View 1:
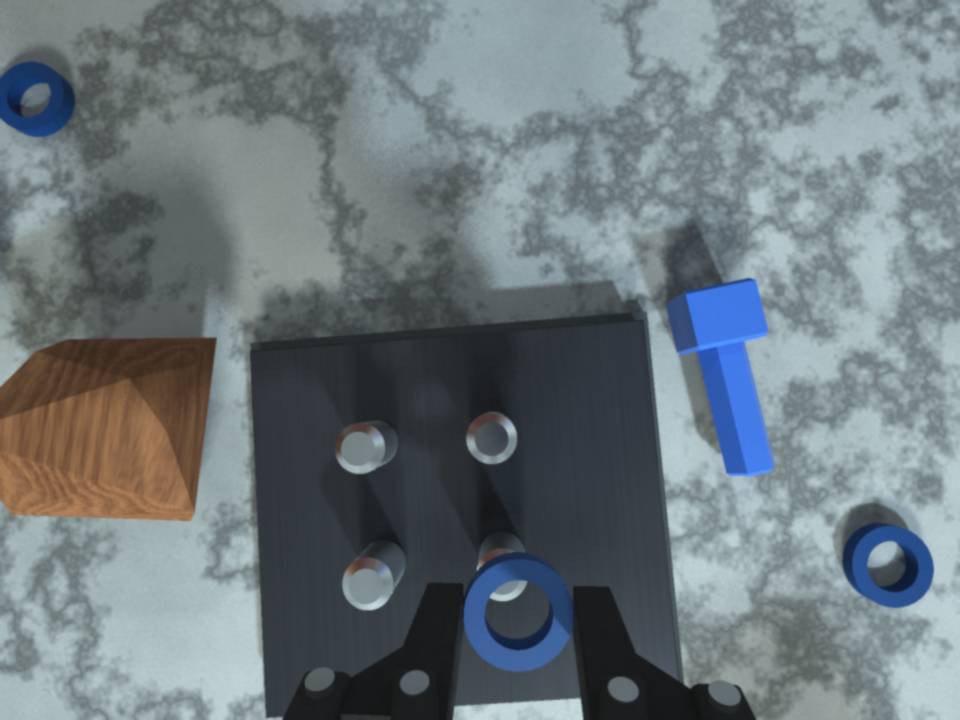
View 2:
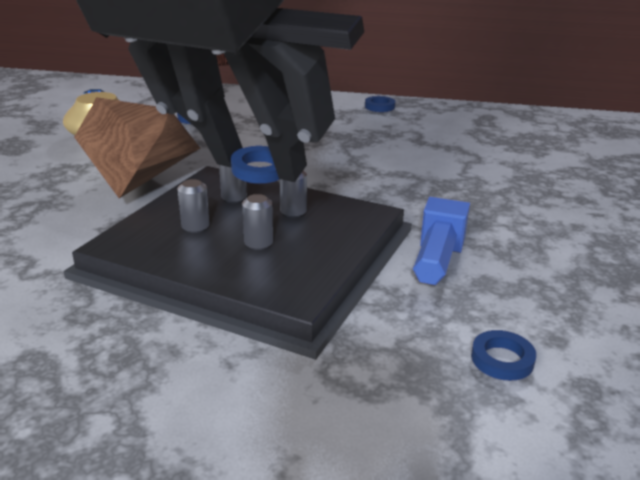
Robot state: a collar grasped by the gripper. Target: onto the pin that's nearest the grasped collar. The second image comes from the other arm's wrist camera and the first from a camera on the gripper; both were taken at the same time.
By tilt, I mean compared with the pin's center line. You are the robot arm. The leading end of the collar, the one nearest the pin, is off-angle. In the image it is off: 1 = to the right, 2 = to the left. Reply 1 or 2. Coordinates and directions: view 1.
2

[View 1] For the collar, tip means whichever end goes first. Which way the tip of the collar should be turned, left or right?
It should be turned to the right.

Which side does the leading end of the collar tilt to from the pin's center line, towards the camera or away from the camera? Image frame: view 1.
Towards

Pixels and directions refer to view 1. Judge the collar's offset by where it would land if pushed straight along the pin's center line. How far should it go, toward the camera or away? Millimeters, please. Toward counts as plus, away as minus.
+2 mm

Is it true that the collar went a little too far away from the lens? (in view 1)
Yes
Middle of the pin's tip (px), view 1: [502, 577]
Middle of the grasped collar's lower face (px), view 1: [516, 605]
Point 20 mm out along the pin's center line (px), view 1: [502, 607]
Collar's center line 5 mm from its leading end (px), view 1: [519, 615]
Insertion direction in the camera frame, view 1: [0.03, 0.08, 1.00]
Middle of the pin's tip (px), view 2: [257, 198]
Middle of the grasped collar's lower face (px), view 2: [259, 169]
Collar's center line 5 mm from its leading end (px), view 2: [259, 158]
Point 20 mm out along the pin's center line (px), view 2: [255, 152]
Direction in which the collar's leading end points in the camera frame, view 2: [-0.05, 0.82, 0.56]
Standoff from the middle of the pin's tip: 14 mm
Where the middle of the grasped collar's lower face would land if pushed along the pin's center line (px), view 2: [260, 201]
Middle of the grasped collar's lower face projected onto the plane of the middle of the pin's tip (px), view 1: [515, 584]
